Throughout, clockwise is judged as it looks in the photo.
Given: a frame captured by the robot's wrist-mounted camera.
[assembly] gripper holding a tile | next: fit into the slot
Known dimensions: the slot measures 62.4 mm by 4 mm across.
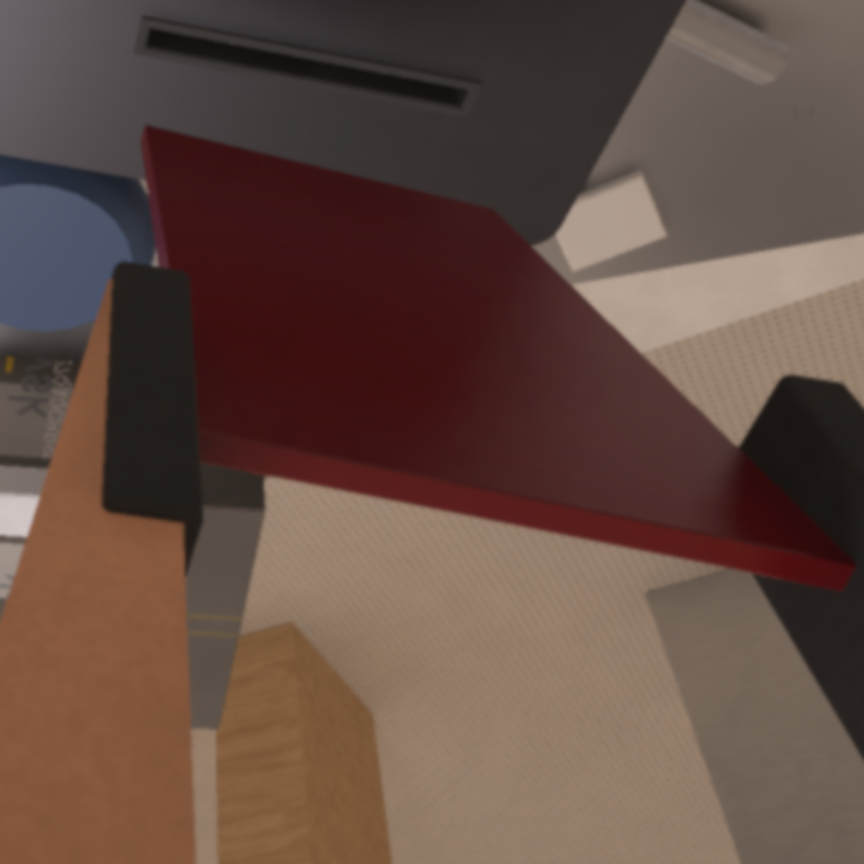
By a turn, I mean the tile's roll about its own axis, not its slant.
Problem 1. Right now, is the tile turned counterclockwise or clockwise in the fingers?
Clockwise

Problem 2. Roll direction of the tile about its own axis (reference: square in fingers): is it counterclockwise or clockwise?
Clockwise
